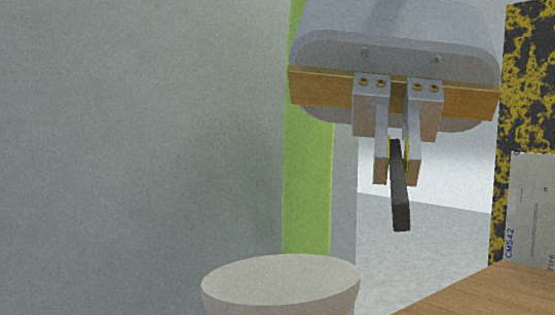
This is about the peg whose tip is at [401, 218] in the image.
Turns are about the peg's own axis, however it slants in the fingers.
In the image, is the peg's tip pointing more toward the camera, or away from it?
Toward
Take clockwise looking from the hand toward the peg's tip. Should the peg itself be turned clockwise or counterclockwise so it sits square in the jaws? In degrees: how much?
Counterclockwise, 8°
